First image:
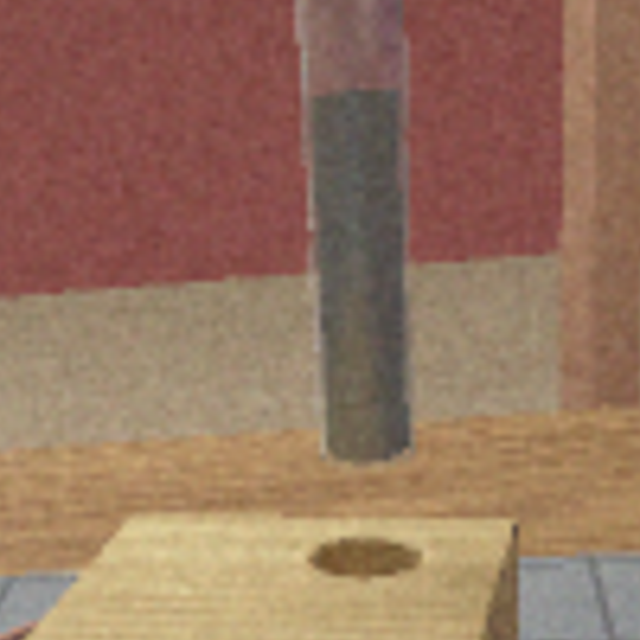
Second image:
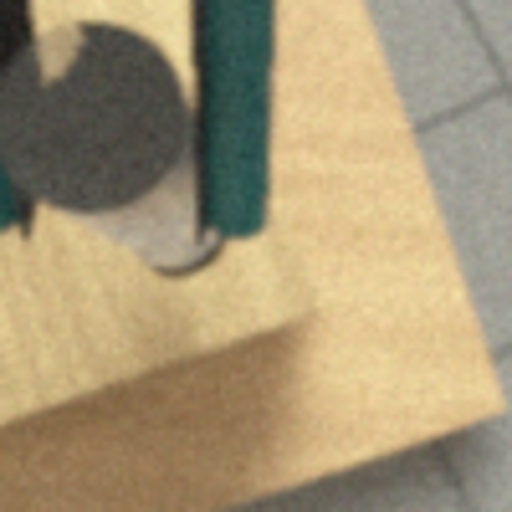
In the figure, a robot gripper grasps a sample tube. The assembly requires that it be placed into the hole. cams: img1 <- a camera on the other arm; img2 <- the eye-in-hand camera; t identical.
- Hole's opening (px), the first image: (369, 555)
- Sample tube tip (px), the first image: (368, 458)
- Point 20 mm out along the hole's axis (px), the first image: (362, 396)
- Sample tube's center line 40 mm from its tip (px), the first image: (354, 110)
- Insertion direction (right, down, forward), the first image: [0.09, 0.92, 0.39]
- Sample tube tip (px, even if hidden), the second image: (172, 220)
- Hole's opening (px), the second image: (176, 225)
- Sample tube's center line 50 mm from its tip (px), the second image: (130, 168)
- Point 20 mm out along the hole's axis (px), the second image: (165, 211)
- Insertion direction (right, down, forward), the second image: [0.00, -0.03, 1.00]
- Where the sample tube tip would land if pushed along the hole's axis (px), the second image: (178, 228)
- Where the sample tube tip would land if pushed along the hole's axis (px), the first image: (372, 555)
